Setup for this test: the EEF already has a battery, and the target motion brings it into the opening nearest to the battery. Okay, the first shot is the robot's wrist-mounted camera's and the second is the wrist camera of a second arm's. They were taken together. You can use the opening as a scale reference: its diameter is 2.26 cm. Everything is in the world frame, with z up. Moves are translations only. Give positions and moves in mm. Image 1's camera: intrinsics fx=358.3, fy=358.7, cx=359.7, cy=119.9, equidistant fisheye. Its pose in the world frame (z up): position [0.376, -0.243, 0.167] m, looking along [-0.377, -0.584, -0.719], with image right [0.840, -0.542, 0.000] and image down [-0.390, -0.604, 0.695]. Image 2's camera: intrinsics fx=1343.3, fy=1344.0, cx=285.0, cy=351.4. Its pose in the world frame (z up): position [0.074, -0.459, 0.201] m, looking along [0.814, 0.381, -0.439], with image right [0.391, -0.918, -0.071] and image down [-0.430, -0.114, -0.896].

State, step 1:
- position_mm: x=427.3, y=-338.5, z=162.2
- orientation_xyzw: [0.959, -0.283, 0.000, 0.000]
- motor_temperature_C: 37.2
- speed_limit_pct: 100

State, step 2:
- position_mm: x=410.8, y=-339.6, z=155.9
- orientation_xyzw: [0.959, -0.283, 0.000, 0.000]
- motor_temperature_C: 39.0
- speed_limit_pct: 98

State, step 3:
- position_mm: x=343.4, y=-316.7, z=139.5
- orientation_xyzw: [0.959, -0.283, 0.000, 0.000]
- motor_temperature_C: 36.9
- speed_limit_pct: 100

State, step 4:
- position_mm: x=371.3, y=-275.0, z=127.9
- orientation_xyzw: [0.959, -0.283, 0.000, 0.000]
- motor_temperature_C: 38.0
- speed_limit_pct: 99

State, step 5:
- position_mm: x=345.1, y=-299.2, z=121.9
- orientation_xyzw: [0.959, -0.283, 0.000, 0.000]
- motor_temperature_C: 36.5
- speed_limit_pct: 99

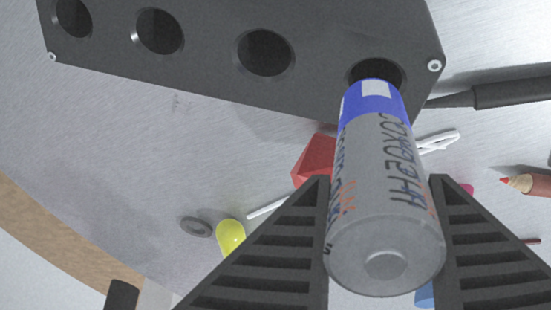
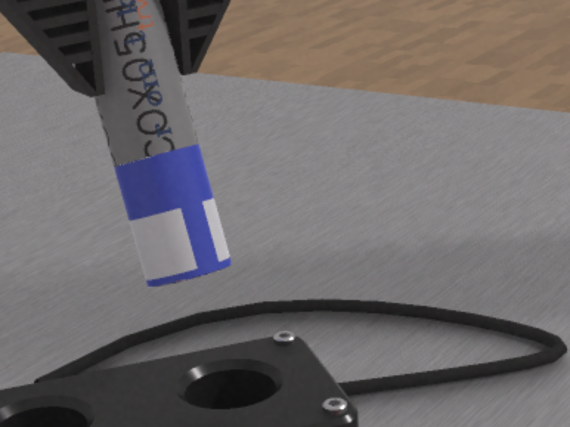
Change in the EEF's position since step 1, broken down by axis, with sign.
x=-82.2, y=39.3, z=-40.3
